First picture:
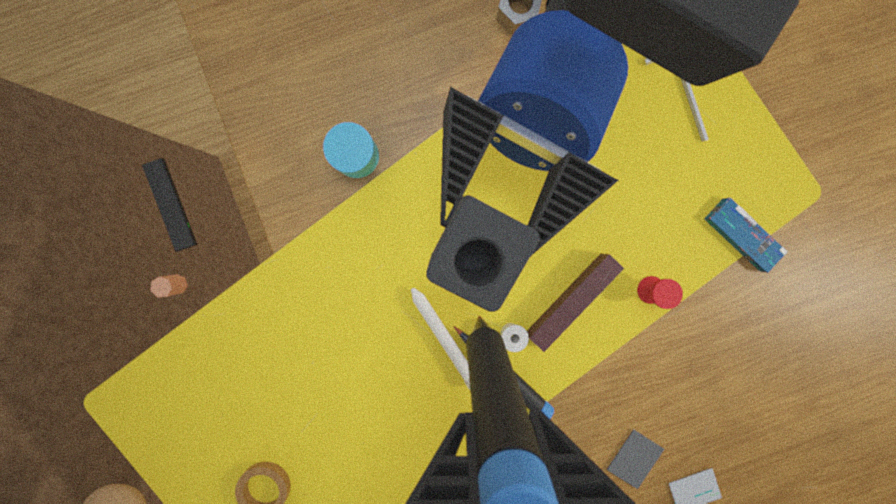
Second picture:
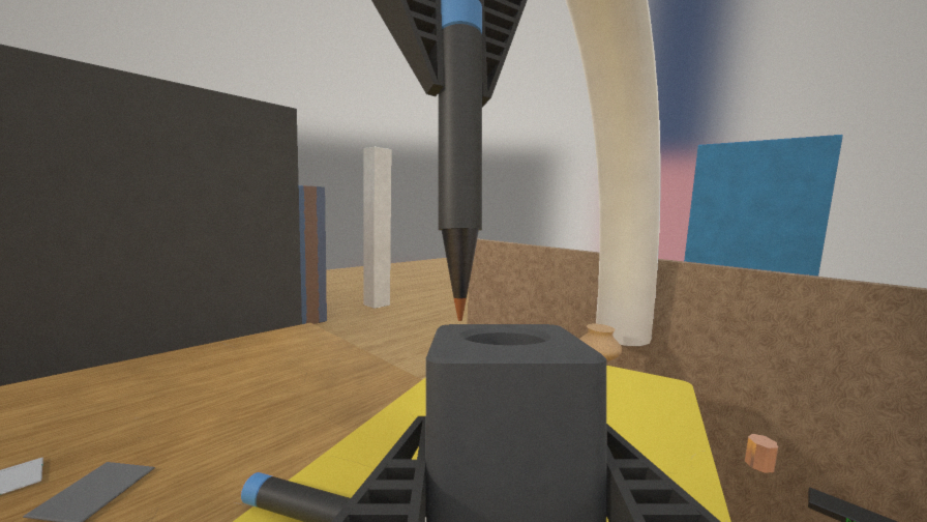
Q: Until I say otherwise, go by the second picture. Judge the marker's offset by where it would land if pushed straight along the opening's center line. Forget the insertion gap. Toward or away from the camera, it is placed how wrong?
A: Too far away from the camera
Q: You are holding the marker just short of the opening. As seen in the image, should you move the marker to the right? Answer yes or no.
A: Yes
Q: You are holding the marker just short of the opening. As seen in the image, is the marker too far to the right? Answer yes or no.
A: No
